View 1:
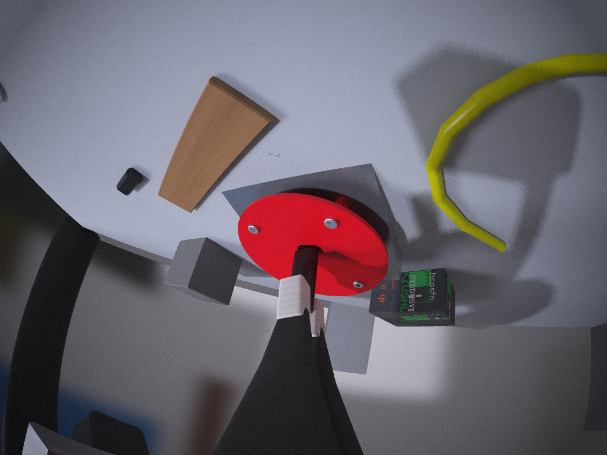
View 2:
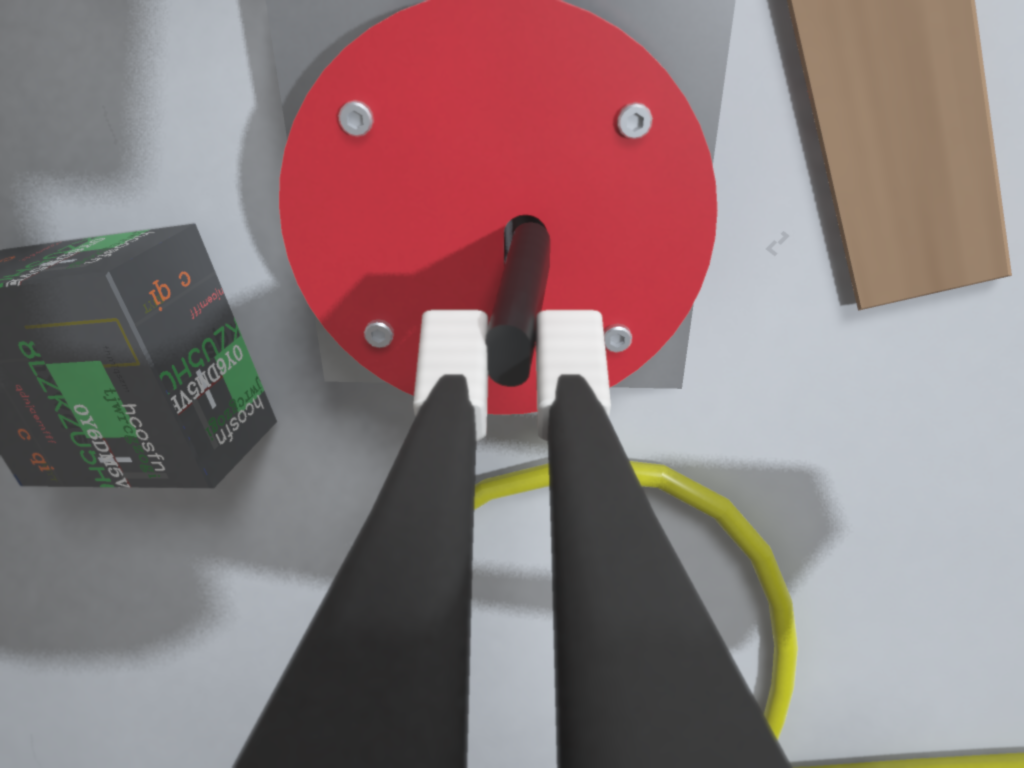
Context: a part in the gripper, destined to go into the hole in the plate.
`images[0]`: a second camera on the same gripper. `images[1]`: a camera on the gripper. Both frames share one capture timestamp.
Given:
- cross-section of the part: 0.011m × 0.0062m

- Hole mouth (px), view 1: [309, 250]
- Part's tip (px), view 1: [306, 252]
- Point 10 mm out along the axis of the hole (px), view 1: [302, 268]
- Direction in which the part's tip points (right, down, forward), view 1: [0.11, -0.77, 0.63]
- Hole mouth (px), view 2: [525, 249]
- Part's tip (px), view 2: [531, 252]
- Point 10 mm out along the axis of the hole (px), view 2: [523, 273]
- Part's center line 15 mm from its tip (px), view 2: [519, 305]
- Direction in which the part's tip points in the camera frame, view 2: [0.14, -0.65, 0.74]
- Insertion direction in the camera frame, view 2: [0.04, -0.53, 0.85]
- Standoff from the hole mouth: 0.0021 m
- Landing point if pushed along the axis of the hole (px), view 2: [531, 247]
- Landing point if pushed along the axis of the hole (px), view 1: [308, 248]

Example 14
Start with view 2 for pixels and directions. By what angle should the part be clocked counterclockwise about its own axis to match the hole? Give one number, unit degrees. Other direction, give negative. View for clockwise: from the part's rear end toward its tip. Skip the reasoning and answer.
0

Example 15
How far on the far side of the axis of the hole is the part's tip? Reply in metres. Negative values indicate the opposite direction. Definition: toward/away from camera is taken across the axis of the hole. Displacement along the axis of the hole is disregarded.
-0.0004

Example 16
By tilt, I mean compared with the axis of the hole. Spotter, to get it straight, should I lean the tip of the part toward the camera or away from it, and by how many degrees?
Away from the camera, 10°

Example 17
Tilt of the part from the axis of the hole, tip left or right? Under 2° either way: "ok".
Right

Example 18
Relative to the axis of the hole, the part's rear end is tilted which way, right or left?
Left

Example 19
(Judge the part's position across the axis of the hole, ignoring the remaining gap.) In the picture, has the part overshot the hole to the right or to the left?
It has overshot to the right.

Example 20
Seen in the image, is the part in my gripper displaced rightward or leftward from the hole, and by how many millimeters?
Rightward, 1.0 mm
